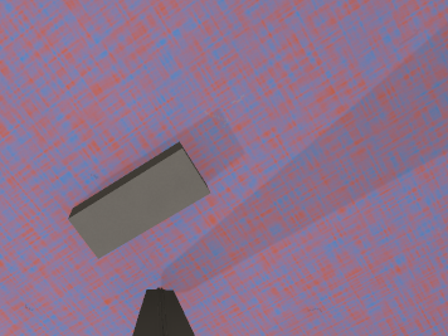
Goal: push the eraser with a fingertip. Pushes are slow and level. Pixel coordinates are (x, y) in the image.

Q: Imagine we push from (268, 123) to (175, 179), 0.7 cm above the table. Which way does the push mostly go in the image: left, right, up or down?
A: left

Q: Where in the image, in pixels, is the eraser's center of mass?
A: (138, 201)

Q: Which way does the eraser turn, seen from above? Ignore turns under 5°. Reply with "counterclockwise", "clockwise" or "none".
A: none
